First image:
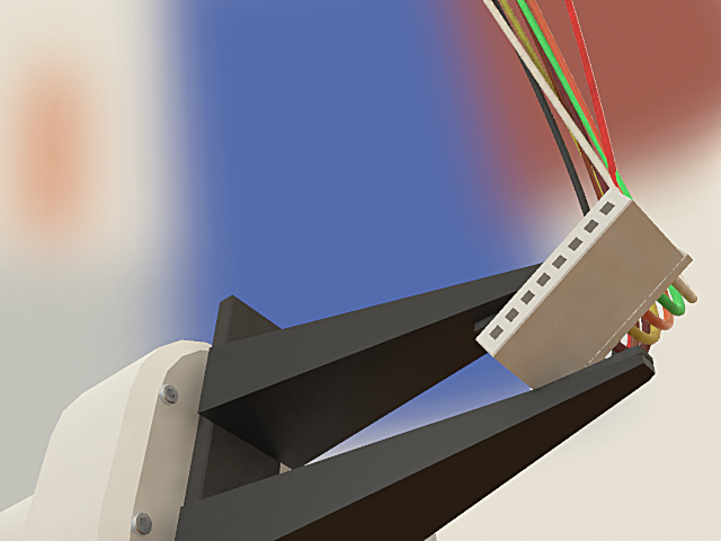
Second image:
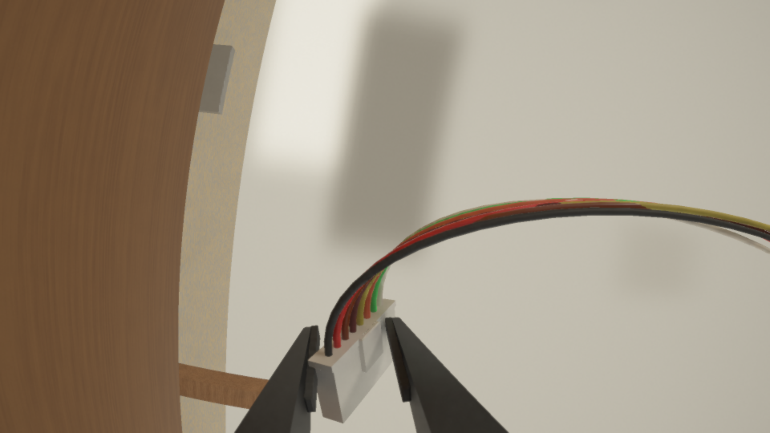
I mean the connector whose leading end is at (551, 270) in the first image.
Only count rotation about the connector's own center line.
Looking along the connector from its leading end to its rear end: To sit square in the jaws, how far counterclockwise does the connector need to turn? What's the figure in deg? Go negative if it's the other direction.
-32
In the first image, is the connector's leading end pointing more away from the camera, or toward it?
toward
